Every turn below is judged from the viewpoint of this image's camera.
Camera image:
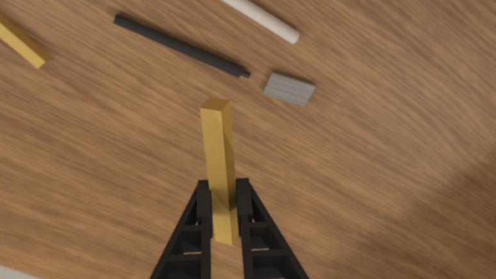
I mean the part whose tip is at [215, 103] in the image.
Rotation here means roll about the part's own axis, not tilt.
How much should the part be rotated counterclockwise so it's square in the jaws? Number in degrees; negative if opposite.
25
